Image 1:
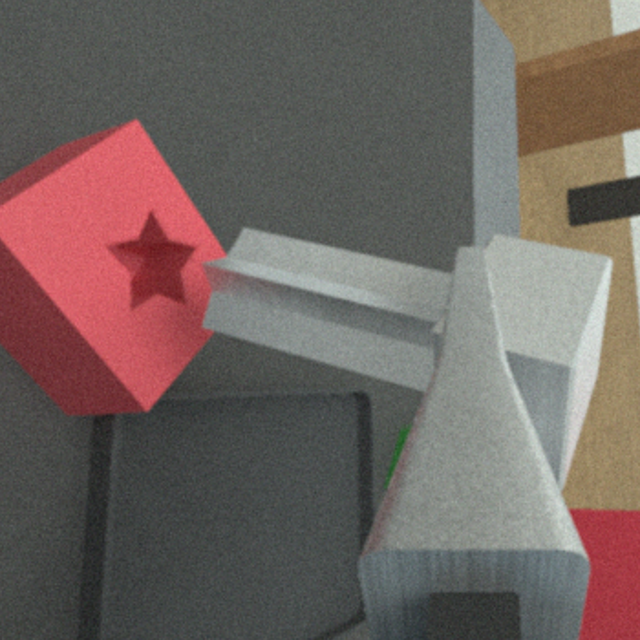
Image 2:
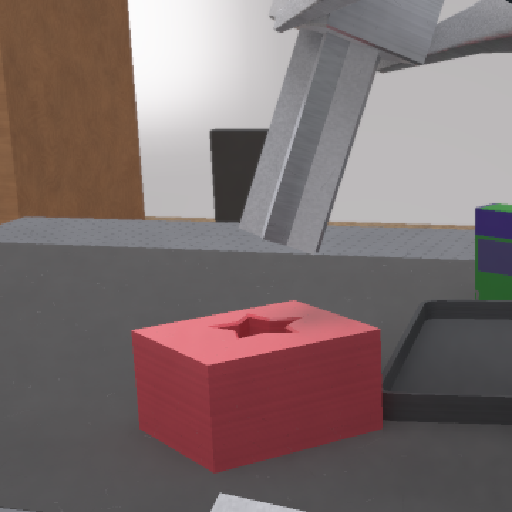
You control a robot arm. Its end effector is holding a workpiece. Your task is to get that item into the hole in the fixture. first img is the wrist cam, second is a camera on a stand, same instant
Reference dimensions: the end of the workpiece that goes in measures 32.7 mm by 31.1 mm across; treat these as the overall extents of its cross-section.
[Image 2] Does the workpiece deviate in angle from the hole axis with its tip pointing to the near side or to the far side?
Near side
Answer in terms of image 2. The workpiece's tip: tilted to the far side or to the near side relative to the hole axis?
Near side
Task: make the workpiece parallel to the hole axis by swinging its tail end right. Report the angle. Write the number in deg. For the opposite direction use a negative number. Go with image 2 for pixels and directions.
-20
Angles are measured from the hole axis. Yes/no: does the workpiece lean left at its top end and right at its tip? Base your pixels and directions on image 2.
no
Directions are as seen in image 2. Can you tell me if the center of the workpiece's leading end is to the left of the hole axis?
No
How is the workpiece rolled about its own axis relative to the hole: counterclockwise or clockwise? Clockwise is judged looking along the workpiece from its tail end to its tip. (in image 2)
Clockwise
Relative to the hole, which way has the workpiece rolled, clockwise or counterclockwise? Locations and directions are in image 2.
Clockwise
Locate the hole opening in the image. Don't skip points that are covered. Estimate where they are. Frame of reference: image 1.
(157, 263)
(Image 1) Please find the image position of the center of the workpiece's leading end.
(233, 281)
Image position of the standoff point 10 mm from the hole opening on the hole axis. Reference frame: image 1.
(178, 259)
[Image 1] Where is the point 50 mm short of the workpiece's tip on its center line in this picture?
(375, 318)
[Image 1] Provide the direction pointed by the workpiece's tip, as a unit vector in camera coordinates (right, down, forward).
[-0.93, -0.19, 0.32]
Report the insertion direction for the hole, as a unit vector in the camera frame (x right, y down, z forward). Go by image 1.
[-0.89, 0.15, 0.44]
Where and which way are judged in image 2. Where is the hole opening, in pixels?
(258, 325)
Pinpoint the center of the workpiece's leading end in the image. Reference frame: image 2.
(281, 242)
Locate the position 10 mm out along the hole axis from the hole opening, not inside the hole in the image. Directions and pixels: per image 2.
(257, 300)
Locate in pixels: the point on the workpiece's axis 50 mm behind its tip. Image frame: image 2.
(321, 114)
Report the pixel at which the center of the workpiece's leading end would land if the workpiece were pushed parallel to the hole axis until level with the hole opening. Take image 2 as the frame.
(285, 324)
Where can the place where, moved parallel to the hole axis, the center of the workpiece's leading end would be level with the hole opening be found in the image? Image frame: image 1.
(162, 293)
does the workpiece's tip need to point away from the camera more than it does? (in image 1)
yes
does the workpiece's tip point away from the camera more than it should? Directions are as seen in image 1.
no
